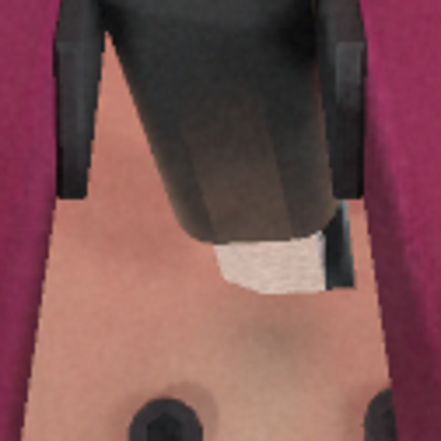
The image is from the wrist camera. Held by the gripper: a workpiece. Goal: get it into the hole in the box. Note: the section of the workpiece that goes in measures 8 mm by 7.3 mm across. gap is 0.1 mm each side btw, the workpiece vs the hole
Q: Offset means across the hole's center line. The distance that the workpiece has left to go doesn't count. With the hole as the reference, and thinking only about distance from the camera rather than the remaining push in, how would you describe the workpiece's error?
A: Closer to the camera than the target

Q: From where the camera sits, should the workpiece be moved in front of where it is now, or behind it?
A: behind

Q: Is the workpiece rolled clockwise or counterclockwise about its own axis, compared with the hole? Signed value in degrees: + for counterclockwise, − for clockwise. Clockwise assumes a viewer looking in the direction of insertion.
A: -2

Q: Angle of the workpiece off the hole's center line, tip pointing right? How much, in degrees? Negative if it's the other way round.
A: 6

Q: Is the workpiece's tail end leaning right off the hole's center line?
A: No

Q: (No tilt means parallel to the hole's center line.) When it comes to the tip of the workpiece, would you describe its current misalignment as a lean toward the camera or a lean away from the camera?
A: Away

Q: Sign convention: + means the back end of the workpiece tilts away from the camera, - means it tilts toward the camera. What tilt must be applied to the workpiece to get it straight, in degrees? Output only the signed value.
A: +4

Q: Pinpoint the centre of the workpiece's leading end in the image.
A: (273, 239)

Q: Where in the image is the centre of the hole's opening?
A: (302, 238)

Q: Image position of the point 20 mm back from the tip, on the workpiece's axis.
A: (241, 114)

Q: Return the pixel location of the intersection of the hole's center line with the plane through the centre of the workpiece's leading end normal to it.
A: (304, 187)

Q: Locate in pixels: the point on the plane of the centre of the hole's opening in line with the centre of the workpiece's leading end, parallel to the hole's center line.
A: (273, 288)

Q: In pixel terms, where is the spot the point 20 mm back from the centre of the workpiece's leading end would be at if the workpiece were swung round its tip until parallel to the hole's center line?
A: (275, 96)
